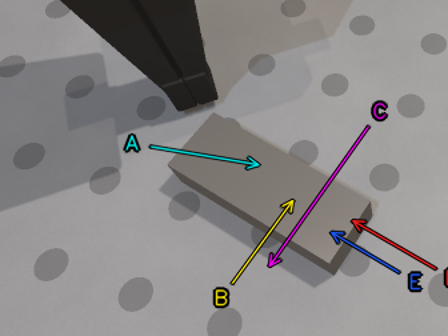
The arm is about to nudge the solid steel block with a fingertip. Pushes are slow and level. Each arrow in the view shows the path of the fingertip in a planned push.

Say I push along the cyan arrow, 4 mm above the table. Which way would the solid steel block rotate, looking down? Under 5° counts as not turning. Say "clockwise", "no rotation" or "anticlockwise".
clockwise
